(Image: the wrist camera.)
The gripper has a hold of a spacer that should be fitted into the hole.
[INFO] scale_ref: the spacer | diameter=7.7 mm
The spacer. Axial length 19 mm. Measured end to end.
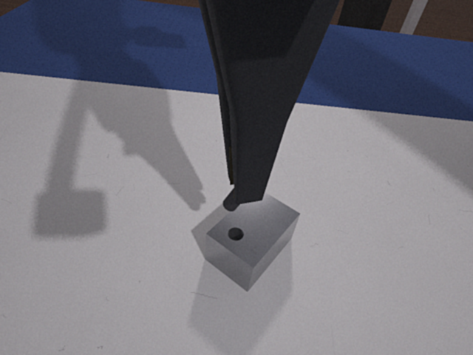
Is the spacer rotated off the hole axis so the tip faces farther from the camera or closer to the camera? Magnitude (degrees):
Hard to tell from this view: somewhere between 11.0° closer and 17.0° farther. I'd look again from closer, or from another side.
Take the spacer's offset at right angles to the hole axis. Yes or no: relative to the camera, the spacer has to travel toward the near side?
No
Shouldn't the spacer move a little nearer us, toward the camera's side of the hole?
No
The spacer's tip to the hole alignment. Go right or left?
right
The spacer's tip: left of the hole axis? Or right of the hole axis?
left
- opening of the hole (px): (235, 233)
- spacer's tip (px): (229, 204)
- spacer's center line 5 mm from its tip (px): (233, 199)
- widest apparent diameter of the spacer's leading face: 15 px
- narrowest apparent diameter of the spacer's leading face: 12 px
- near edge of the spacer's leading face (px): (228, 210)
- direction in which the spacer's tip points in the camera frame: [-0.43, 0.55, 0.72]
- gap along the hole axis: 0.0260 m
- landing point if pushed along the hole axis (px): (225, 235)
